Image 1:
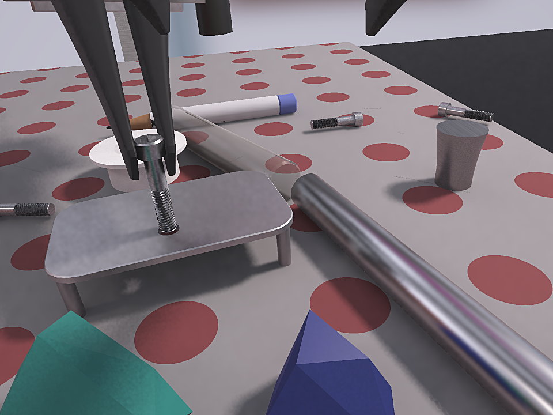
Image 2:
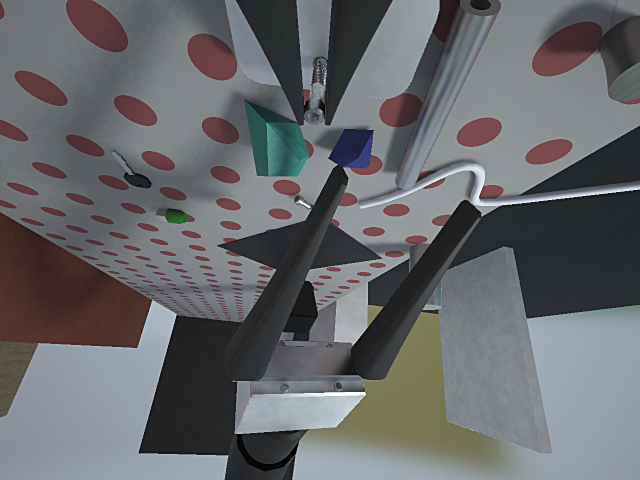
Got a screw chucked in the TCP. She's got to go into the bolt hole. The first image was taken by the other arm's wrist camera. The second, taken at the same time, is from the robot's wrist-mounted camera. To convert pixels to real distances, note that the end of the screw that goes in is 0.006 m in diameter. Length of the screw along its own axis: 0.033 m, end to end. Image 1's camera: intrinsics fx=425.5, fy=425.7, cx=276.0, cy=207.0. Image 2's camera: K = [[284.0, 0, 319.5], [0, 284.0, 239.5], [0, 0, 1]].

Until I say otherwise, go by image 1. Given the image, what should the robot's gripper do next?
It's lined up and straight, so slide it straight in.
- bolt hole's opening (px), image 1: (168, 229)
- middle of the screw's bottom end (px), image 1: (168, 228)
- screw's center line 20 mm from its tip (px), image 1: (156, 177)
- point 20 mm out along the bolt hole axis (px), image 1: (157, 178)
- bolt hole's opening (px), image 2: (320, 64)
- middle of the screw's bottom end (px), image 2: (320, 63)
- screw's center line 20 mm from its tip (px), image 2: (316, 94)
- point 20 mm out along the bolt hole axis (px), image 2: (316, 94)
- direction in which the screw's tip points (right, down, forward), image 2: [0.09, -0.92, 0.39]
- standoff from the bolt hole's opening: 0.2 mm
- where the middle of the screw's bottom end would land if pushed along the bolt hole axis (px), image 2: (320, 63)
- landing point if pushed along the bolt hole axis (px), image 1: (168, 228)
